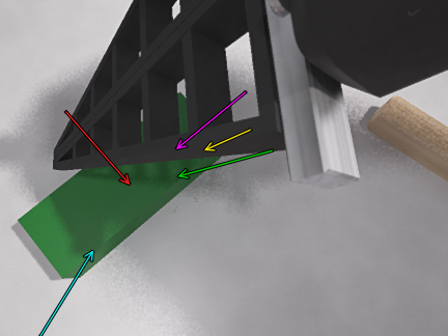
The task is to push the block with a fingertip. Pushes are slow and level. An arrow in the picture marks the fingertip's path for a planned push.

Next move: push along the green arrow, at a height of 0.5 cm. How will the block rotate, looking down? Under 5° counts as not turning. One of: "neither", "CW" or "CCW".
CCW
